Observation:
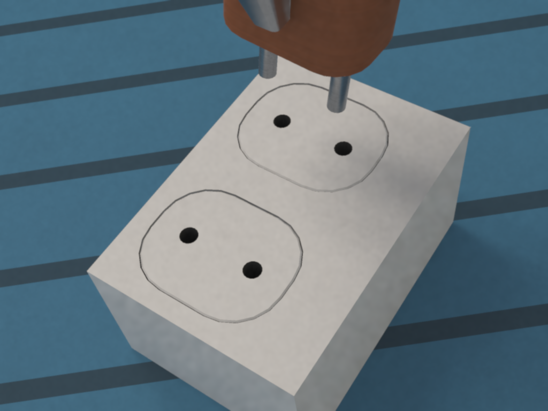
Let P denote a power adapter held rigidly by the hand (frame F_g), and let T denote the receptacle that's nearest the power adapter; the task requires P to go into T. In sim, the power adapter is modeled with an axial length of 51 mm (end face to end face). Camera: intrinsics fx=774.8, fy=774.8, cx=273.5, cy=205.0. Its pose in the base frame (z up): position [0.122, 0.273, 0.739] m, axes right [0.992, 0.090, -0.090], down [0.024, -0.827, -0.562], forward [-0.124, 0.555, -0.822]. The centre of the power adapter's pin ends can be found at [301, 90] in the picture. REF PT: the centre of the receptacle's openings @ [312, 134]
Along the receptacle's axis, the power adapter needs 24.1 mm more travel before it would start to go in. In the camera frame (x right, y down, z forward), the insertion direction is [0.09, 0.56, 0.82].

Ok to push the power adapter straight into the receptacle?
No. Swing the power adapter's rear end 8° to the left and 3° nearer to the camera, pivoting on its lower end. Move the power adapter 1.8 mm to the right and 6.4 mm further from the camera. Then guide it straight in.

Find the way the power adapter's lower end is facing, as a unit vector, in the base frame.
[-0.13, -0.07, -0.99]

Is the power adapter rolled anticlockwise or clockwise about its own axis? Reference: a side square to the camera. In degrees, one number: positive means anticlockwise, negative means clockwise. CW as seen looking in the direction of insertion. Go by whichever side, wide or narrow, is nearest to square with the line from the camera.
-28

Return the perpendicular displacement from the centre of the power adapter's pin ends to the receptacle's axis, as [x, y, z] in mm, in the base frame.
[1.0, 6.6, 0.0]

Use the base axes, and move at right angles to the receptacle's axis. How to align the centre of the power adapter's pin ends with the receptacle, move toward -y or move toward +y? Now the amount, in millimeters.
+y, 6.6 mm
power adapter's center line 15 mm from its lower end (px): [306, 40]
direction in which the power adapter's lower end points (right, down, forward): [-0.05, 0.61, 0.79]
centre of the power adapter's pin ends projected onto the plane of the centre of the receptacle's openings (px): [306, 154]
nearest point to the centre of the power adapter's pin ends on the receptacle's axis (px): [307, 70]
